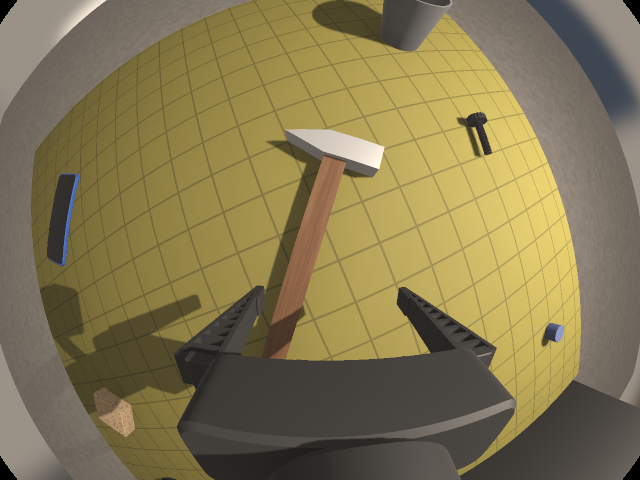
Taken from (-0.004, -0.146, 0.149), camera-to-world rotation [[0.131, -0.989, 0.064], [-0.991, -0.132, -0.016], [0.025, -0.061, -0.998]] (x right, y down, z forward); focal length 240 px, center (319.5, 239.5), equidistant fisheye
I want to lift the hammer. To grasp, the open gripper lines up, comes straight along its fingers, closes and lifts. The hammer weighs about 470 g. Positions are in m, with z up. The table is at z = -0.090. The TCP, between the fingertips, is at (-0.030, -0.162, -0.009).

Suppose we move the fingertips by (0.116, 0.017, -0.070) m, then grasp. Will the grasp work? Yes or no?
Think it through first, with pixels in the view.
Open fingertips: (280, 164) and (369, 167)
Their height above the table: 0.011 m
Way in: a finger hits the hammer at (377, 168).
Answer: No
